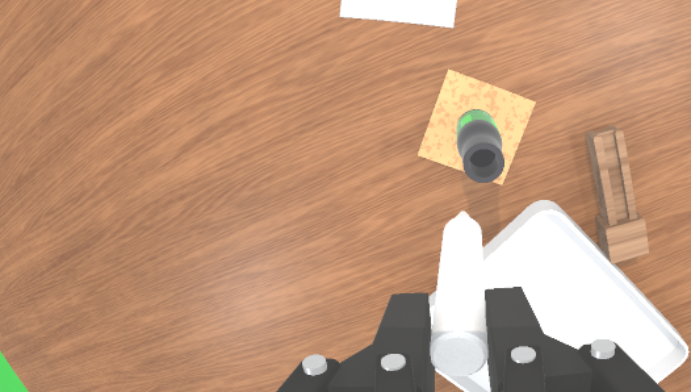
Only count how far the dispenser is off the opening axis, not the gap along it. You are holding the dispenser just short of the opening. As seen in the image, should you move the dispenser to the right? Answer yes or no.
Yes
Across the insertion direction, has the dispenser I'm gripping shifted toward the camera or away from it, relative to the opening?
It has shifted away from the camera.
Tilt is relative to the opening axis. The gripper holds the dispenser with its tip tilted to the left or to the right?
The tip is tilted to the right.
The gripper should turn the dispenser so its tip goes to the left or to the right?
So the tip goes to the left.
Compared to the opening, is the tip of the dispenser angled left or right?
Right.
